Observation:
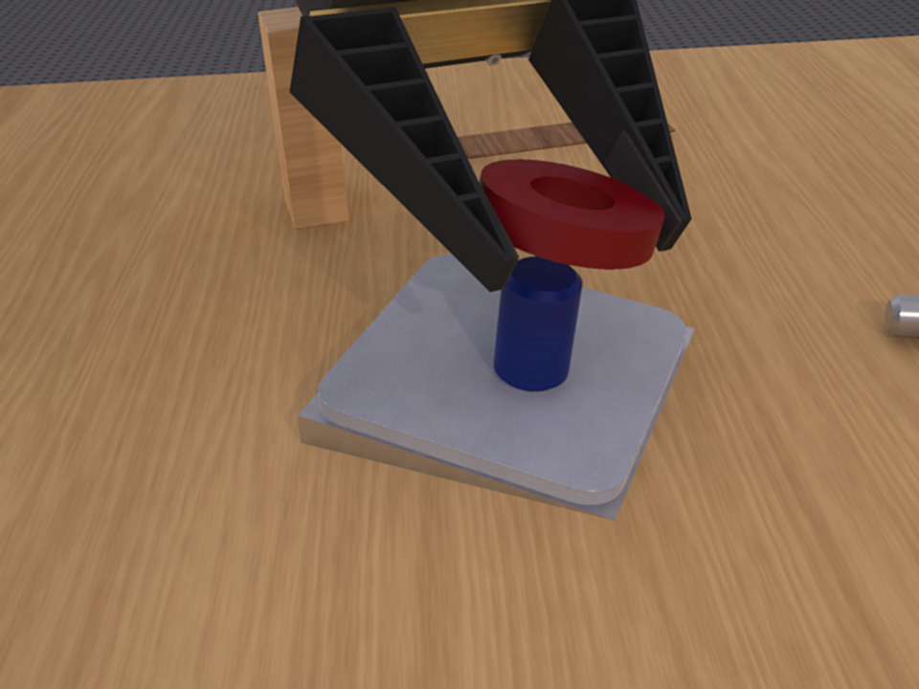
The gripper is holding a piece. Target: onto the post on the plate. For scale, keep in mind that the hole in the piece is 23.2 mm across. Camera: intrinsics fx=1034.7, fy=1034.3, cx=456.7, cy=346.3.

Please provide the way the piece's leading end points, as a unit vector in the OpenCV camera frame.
[-0.20, 0.87, 0.45]
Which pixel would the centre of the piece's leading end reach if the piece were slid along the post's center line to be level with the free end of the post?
[556, 275]
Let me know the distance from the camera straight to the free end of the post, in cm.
29.0 cm
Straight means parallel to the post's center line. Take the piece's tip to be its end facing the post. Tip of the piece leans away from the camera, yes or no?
No
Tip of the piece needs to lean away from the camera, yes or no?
Yes
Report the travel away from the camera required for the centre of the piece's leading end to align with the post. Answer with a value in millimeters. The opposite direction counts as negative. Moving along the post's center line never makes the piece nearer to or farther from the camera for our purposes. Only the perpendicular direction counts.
0.2
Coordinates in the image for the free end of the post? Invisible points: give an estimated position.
[543, 273]
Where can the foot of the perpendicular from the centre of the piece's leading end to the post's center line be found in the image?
[549, 227]
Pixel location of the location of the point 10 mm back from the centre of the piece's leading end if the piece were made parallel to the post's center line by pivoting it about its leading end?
[567, 196]
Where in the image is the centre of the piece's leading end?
[562, 229]
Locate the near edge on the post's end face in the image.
[540, 291]
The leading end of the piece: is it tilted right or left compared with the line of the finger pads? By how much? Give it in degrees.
left, 11°
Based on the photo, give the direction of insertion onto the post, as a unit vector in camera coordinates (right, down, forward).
[-0.06, 0.81, 0.59]
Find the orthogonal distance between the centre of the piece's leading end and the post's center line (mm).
3.7 mm
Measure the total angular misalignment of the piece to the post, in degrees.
12°
